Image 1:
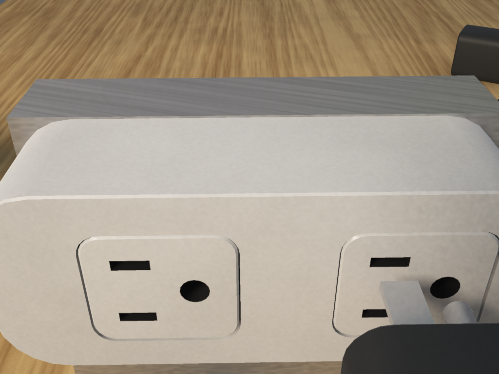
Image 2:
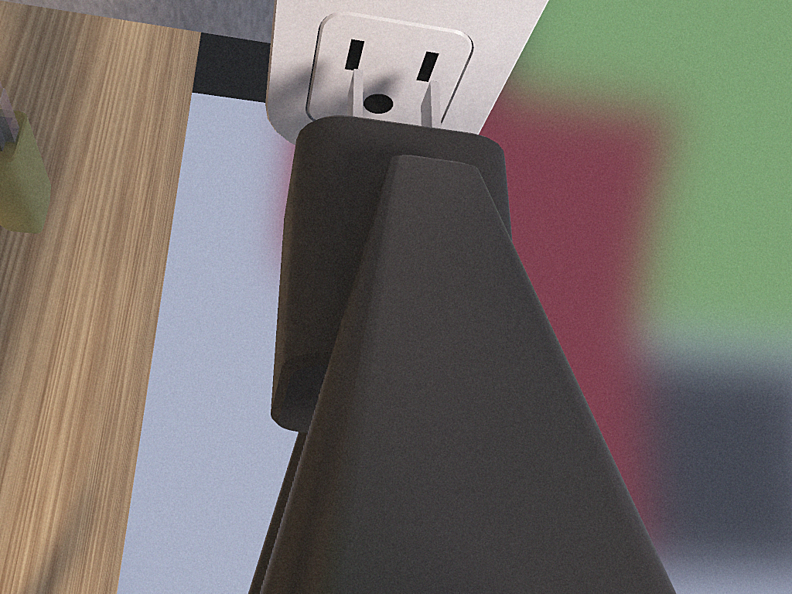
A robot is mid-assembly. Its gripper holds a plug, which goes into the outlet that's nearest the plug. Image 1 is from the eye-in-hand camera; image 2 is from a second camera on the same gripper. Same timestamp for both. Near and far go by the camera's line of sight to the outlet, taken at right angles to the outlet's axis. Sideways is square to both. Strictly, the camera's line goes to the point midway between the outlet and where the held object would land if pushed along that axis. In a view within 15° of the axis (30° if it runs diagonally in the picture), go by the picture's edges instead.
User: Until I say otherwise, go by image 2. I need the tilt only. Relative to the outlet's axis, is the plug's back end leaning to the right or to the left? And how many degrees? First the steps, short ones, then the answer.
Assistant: Tip at [386, 106]
10 mm back along its center line: [386, 154]
If it were straight, that would be at [386, 154]
The difference has a component of 0.0 px to the right
At about 5.98 px/mm, that's 0.0 / 5.98 = 0.0 mm
Its back end leans asin(0.0 / 10) = 0° that way
So: 0 deg

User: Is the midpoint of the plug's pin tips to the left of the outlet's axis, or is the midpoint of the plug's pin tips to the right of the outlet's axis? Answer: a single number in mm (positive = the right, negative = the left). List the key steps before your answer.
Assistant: Tip at [386, 106], outlet at [385, 82]
Gap along the axis ≈ 5.5 mm
Pushed straight in, it lands at [386, 82]
Its miss has a component of 1.4 px to the right
Scale that way ≈ 5.67 px/mm
Offset = 1.4 / 5.67 = 0.2 mm
So: 0.2
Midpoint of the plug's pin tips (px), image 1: [421, 309]
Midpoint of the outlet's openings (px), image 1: [413, 288]
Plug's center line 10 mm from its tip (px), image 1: [439, 355]
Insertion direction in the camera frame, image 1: [-0.02, -0.55, 0.84]
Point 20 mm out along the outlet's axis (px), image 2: [385, 176]
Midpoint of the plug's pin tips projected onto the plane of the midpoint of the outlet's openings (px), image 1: [413, 287]
